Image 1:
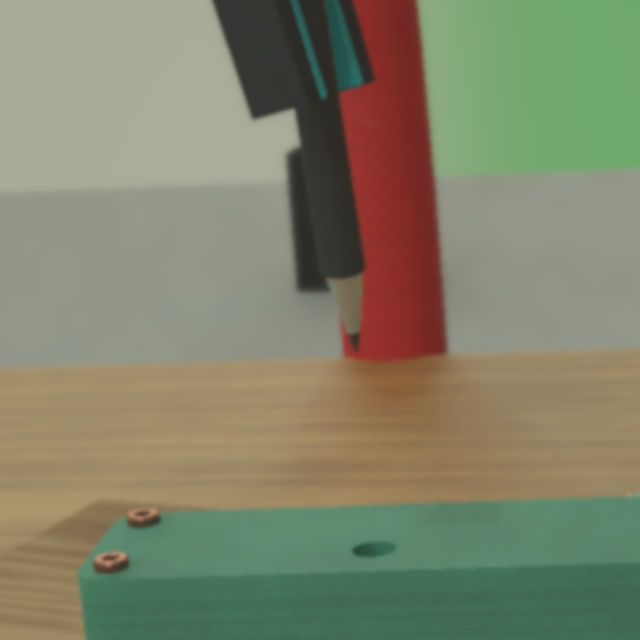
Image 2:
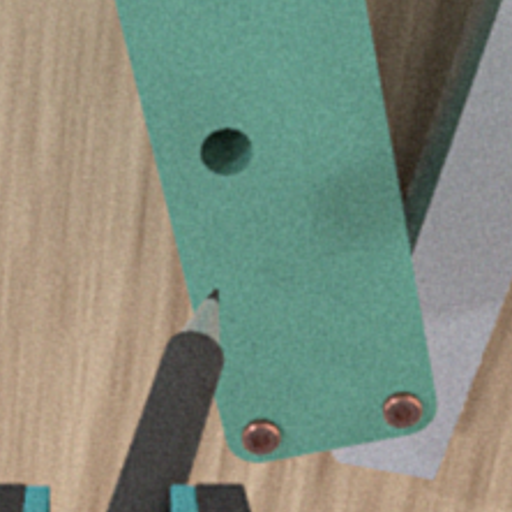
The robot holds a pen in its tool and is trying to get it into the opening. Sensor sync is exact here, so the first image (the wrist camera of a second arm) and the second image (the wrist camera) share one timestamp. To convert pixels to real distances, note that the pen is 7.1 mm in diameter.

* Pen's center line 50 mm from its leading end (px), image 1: [309, 55]
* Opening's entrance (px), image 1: [373, 549]
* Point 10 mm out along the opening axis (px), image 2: [231, 185]

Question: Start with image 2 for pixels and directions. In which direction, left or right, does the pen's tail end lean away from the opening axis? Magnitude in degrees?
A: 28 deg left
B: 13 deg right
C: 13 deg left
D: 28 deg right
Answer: C
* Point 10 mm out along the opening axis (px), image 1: [369, 492]
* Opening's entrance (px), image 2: [226, 151]
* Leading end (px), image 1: [356, 350]
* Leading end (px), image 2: [215, 290]
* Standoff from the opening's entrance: 35.4 mm

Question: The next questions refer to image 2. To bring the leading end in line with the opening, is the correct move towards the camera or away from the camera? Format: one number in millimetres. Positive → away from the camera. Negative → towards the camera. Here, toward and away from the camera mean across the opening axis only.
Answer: -0.5
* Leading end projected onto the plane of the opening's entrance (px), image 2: [202, 158]
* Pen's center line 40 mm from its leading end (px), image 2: [148, 494]

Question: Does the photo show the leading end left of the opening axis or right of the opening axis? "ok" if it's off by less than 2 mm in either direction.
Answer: Left

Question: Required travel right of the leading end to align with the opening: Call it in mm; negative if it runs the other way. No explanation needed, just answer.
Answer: 3.5
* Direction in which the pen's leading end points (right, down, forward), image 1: [0.09, 0.88, 0.46]
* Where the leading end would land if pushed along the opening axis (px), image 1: [372, 556]

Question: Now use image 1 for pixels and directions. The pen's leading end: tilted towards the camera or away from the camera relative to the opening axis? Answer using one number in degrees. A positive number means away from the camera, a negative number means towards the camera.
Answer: 12

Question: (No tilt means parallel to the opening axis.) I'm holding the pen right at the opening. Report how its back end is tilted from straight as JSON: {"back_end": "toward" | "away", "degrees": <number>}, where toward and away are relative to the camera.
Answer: {"back_end": "toward", "degrees": 12}
